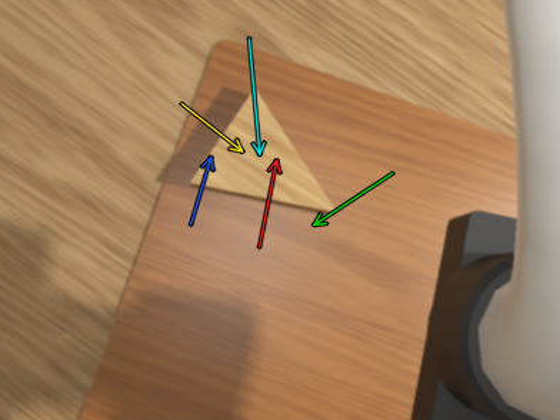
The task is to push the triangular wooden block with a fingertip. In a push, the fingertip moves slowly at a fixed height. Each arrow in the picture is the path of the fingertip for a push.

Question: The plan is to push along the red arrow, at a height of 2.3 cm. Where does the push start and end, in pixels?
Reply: From [259, 247] to [276, 160]

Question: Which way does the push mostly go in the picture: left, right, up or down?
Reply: up

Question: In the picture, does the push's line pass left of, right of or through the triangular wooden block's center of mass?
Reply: Right of it

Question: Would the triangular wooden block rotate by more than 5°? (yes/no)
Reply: yes
